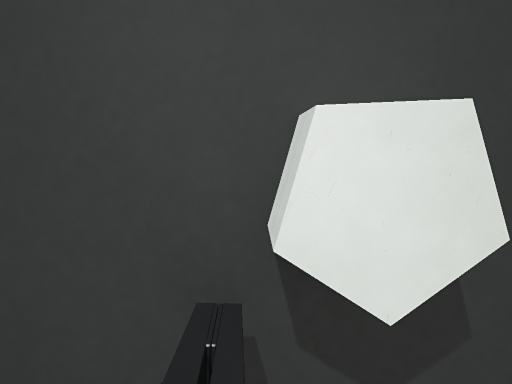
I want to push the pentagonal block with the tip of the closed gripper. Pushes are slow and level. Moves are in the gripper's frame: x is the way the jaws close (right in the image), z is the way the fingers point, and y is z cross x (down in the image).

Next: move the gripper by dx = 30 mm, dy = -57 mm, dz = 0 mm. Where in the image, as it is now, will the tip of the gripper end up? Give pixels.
(296, 186)

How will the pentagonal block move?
It slides, and turns clockwise by about 30° (seen from above).
